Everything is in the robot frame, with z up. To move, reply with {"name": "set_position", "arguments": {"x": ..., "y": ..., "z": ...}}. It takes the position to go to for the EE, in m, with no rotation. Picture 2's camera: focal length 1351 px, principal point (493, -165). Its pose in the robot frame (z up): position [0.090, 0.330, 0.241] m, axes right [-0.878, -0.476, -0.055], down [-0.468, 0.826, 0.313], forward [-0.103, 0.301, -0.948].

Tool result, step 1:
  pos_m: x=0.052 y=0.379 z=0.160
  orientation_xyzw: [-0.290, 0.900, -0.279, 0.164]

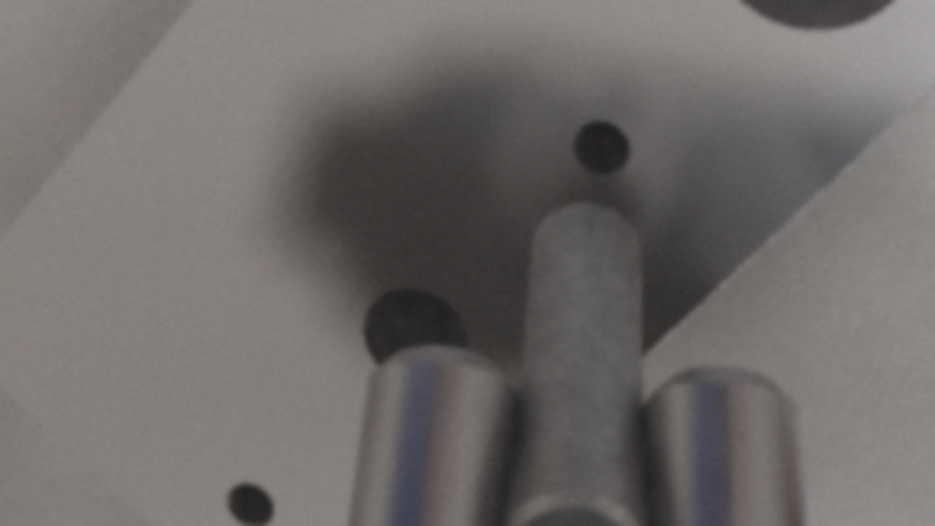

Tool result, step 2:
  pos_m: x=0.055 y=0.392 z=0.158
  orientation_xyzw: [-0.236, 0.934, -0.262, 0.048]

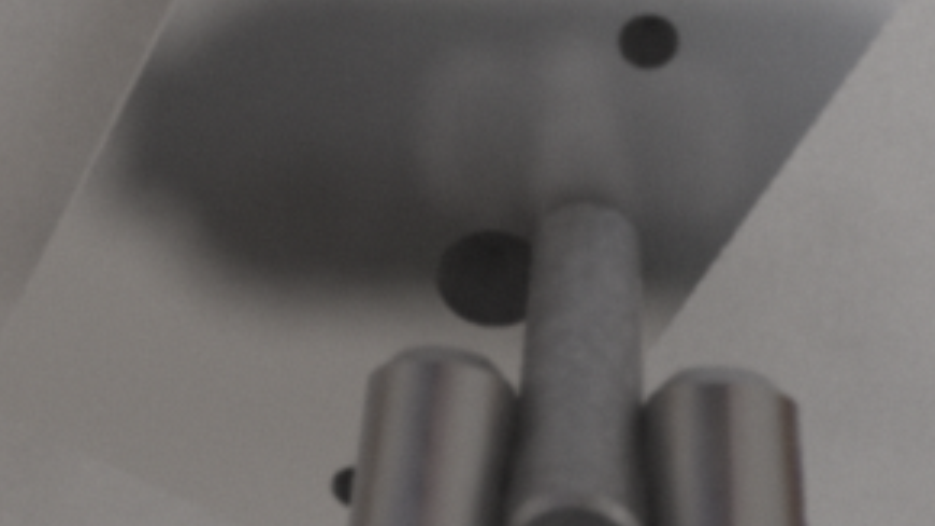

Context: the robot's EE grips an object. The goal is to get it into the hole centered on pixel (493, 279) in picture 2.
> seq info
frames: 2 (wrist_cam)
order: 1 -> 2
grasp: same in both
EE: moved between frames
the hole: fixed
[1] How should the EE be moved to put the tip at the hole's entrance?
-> {"name": "set_position", "arguments": {"x": 0.060, "y": 0.400, "z": 0.158}}

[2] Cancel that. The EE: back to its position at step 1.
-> {"name": "set_position", "arguments": {"x": 0.052, "y": 0.379, "z": 0.160}}
